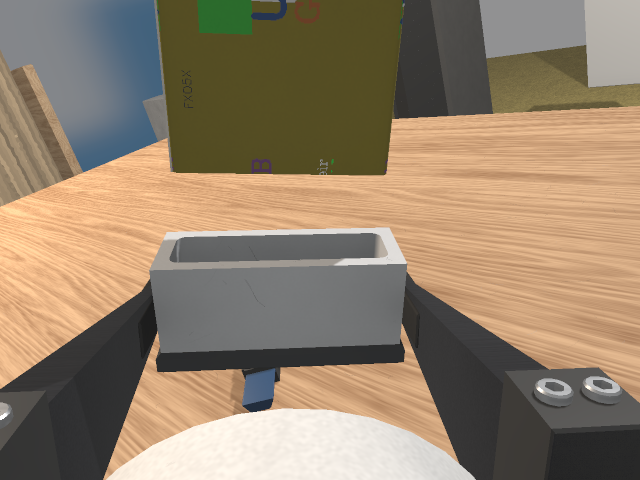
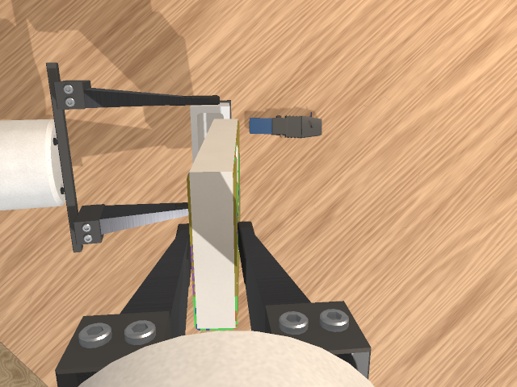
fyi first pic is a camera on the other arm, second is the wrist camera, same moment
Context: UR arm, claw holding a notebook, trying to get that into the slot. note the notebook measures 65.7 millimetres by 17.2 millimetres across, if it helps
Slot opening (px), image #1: (280, 246)
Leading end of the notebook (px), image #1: (280, 164)
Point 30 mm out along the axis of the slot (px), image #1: (278, 154)
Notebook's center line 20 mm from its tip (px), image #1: (281, 101)
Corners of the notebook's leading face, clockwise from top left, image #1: (179, 154), (378, 157), (387, 175), (170, 172)
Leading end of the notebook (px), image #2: (226, 168)
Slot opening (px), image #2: (211, 160)
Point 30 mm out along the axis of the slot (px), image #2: (210, 169)
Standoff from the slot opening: 24 mm
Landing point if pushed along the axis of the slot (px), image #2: (226, 160)
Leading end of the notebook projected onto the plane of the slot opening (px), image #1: (282, 233)

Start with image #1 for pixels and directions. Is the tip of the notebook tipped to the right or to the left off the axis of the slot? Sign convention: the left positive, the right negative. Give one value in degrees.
1

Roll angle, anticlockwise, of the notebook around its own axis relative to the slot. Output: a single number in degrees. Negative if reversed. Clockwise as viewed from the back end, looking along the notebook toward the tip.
0

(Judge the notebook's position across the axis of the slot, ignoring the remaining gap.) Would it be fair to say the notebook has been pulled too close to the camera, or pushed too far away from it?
pushed

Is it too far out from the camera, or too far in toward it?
Too far out from the camera, 11 mm.

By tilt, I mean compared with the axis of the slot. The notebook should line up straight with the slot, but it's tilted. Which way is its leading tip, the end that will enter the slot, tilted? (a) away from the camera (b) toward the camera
a

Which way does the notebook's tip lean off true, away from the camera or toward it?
Away

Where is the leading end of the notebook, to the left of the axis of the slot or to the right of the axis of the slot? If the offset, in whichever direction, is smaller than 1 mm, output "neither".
neither
